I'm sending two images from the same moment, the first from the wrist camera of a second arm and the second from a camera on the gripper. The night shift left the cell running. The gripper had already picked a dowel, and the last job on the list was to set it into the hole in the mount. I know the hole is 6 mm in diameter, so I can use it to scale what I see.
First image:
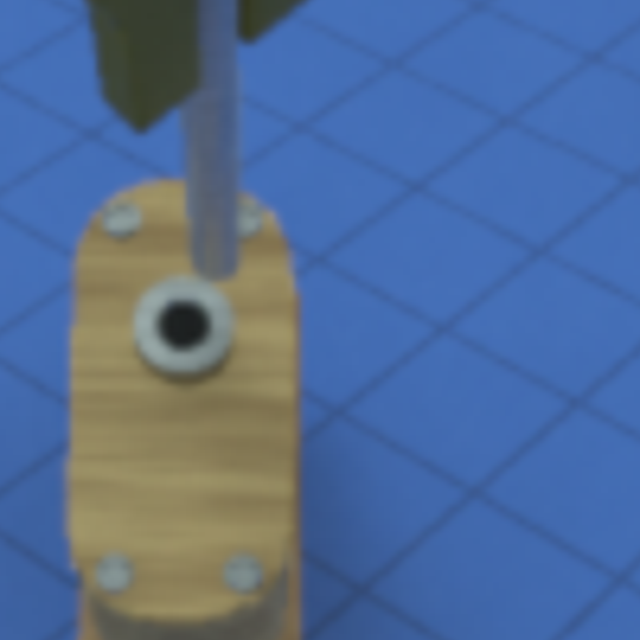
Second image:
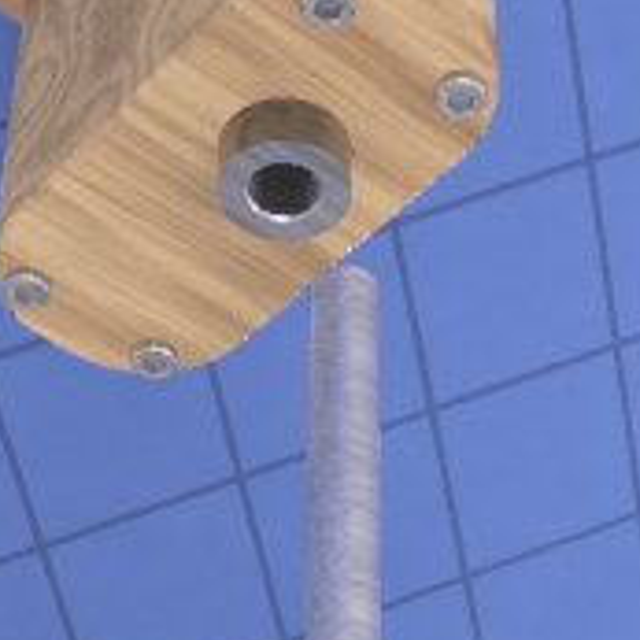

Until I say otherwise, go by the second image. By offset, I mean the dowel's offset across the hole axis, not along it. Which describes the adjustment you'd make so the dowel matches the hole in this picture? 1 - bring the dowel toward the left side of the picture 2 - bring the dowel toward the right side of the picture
1
